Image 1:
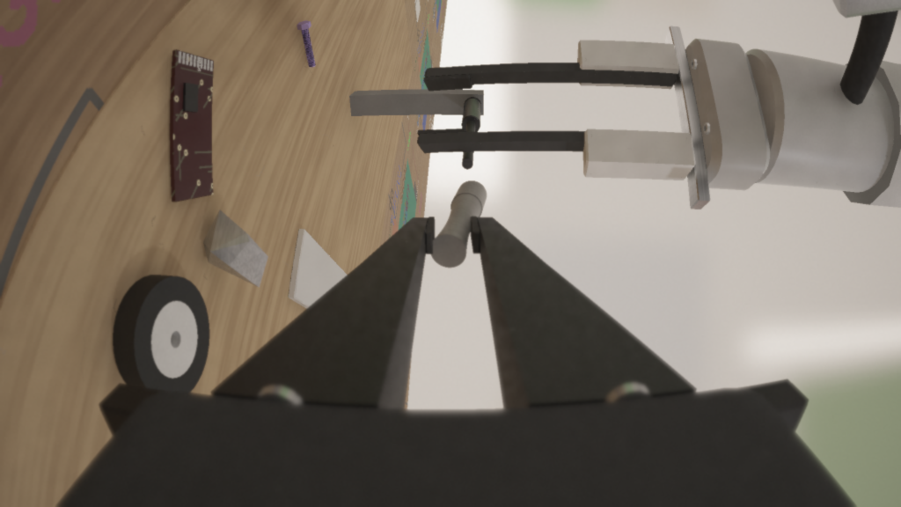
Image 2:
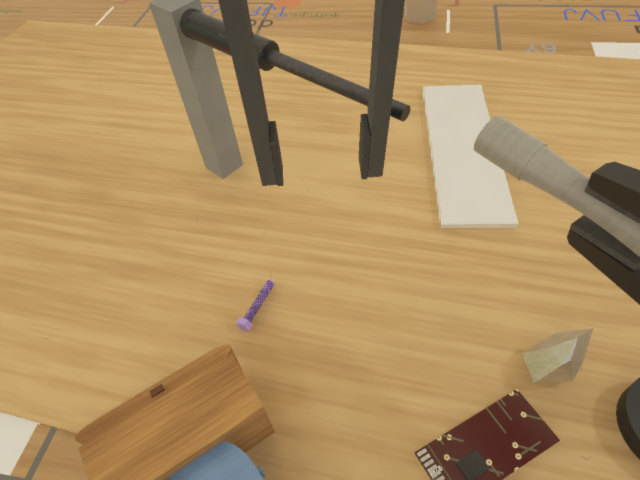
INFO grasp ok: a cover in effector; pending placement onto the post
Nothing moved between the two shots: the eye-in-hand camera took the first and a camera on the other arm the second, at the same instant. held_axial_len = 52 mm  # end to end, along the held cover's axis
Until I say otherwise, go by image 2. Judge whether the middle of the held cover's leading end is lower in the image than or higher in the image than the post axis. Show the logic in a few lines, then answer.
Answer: Leading end at [486, 133], post at [405, 113]
Gap along the axis ≈ 26.7 mm
Pushed straight on, it lands at [410, 102]
Its miss has a component of 11.9 px toward the top of the picture
Scale that way ≈ 3.27 px/mm
Offset = 11.9 / 3.27 = 3.6 mm
=> Higher
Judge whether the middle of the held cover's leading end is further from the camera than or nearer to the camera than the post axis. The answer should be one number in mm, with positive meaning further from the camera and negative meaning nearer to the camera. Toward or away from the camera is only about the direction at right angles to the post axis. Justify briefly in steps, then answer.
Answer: Image 2: leading end at [486, 133], post at [405, 113]
Image 1: leading end at [472, 194], post at [467, 164]
Let g be the gap along the axis, d the offset away from image 2's camera, and s the offset downward in image 2
s ≈ -3.6 mm
In image 2 it looks 24.1 mm out along the axis: 0.9 g + 0.43 d + 0.01 s = 24.1
In image 1 it looks 3.0 mm across the axis (right is positive): -0.58 d - 0.81 s = 3.0
Solving: g = 26.9 mm, d = -0.1 mm
=> -0.1
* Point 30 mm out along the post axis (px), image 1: [464, 192]
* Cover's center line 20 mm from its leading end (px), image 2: [545, 170]
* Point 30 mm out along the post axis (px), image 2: [490, 149]
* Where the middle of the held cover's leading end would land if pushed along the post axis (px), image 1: [473, 168]
